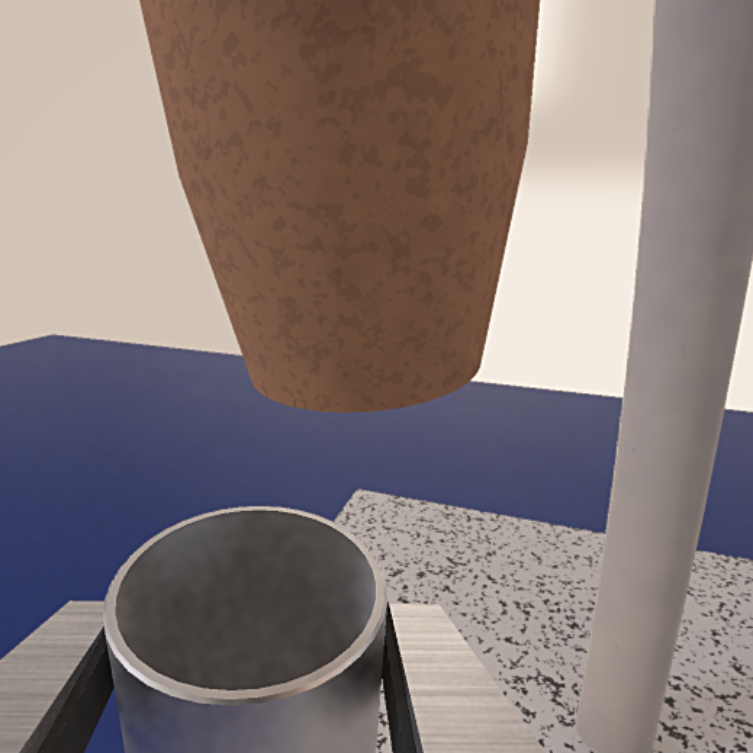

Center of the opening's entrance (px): (248, 582)
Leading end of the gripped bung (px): (364, 362)
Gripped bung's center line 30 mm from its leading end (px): (342, 49)
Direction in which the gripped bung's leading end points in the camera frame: [0.09, 0.91, 0.40]
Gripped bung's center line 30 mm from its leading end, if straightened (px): (377, 48)
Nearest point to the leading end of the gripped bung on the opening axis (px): (239, 358)
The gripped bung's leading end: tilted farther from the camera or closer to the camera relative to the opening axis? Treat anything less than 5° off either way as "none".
none
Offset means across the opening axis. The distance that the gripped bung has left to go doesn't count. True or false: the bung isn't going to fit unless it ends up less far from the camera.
False
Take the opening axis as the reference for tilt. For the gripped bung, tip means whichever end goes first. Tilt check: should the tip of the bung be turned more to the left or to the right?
left
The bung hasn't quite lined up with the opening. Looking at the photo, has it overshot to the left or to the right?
It has overshot to the right.
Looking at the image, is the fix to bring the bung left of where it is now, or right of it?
The fix is to bring it left.
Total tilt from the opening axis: 6°
